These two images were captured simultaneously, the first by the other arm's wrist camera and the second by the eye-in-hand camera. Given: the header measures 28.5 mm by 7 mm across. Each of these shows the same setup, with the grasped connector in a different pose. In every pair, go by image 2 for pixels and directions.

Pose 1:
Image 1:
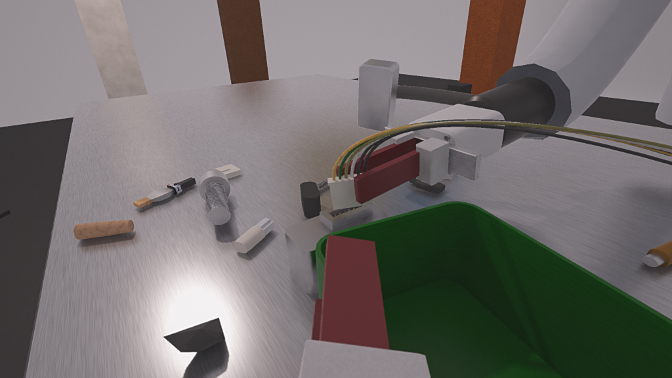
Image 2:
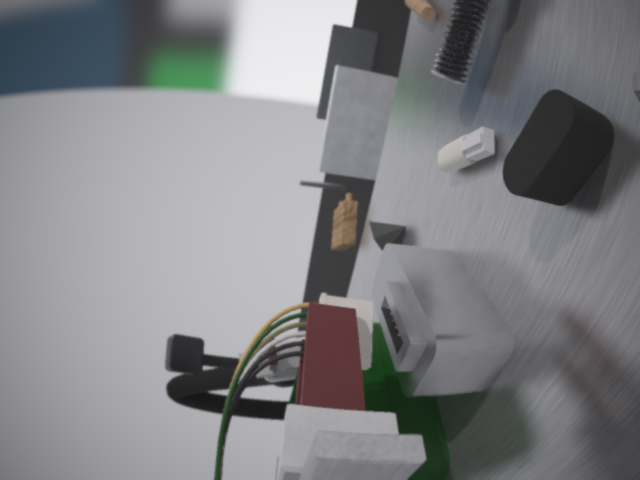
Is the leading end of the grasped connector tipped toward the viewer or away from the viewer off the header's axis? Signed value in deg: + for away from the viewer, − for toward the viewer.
-5

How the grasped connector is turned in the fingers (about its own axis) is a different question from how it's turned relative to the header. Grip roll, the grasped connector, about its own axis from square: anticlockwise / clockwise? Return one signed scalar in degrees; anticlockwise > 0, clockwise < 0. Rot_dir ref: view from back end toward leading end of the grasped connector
-30

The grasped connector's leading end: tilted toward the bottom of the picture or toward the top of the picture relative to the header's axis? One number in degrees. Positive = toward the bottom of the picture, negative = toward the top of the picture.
4

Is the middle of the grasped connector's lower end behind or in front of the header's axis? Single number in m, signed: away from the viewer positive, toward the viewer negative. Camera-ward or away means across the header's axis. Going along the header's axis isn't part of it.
0.005

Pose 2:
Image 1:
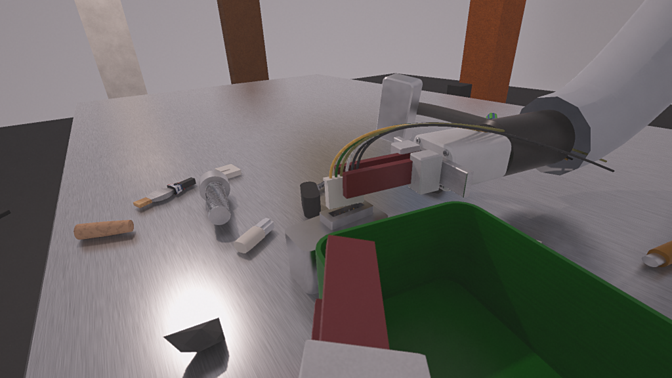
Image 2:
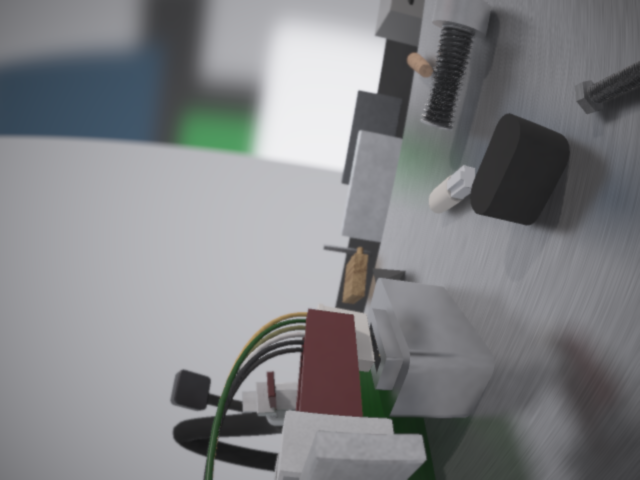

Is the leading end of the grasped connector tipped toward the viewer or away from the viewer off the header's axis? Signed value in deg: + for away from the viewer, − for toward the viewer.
5

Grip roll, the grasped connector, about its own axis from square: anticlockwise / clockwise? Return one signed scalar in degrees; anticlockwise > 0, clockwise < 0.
0

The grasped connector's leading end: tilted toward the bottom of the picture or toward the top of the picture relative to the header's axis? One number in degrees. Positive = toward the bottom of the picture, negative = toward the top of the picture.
3

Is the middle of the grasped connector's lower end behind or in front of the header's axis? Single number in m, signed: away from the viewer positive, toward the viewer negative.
-0.001

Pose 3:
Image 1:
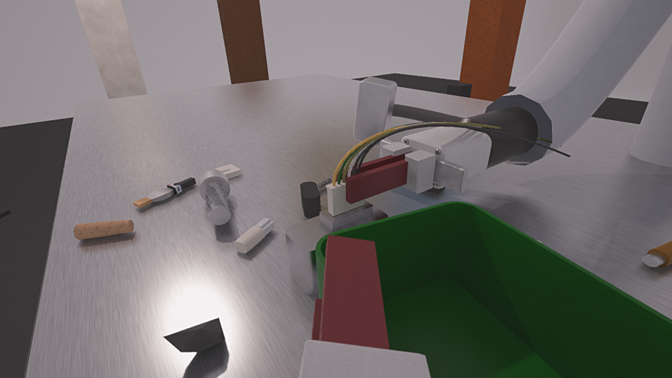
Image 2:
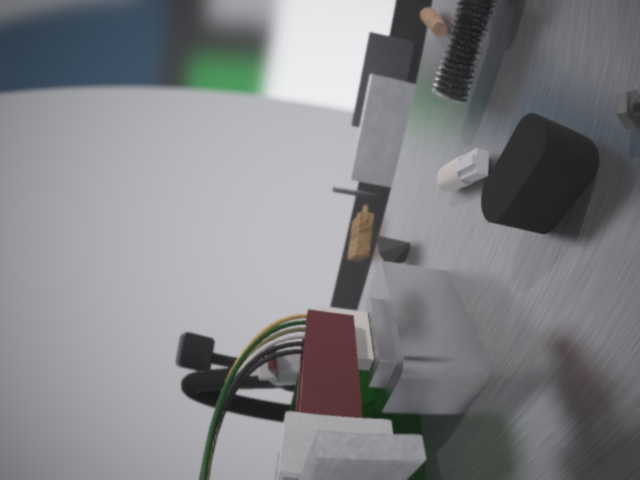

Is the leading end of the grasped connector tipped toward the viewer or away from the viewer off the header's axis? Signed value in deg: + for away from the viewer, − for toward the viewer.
0

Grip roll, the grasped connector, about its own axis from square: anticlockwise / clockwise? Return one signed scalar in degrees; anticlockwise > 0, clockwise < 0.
0

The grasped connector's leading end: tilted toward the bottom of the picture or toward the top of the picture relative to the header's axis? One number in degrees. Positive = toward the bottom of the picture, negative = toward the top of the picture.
0

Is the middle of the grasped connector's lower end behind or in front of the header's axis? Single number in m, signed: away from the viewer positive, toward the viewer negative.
0.000

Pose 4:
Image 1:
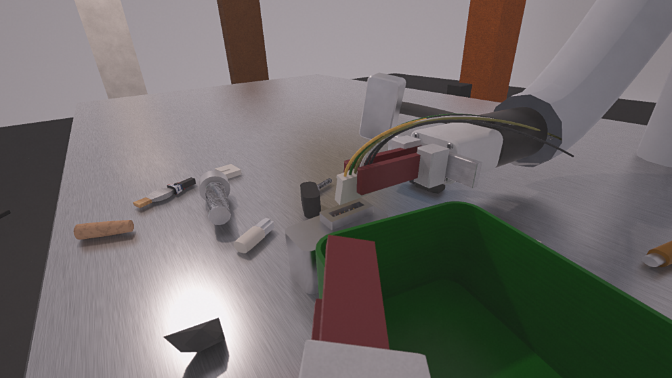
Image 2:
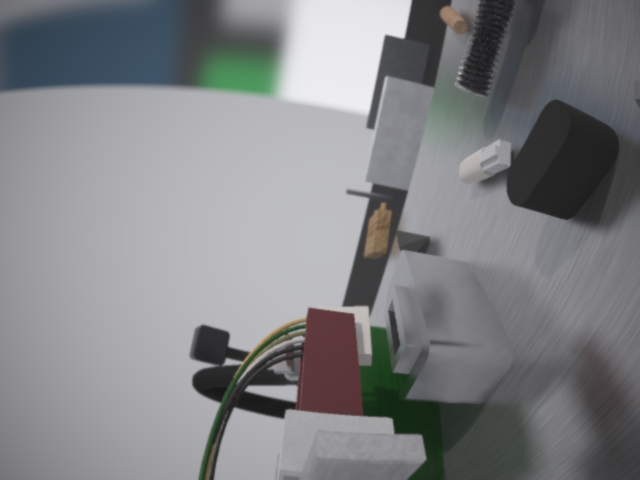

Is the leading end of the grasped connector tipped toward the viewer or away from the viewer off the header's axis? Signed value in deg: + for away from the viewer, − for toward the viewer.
-10

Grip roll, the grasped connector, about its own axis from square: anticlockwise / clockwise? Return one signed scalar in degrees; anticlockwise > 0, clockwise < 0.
0

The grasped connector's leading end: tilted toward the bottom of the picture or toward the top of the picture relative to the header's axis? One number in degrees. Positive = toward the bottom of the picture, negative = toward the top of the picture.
-10

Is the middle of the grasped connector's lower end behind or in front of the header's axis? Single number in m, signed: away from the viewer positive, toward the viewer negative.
-0.001
